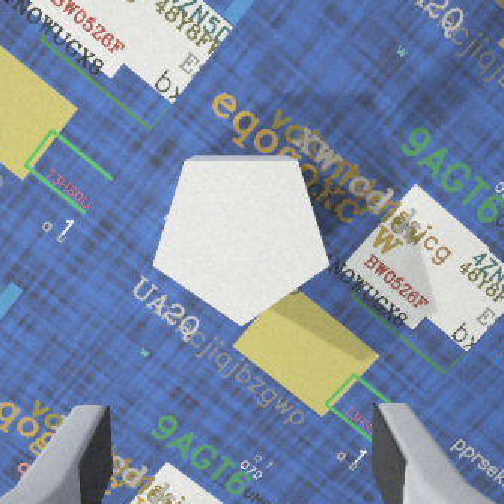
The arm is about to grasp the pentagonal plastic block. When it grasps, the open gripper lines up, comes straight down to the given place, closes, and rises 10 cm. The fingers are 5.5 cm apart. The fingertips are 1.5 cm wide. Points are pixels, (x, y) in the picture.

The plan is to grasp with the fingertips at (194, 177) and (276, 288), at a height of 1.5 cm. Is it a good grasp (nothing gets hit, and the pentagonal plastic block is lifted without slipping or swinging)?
No
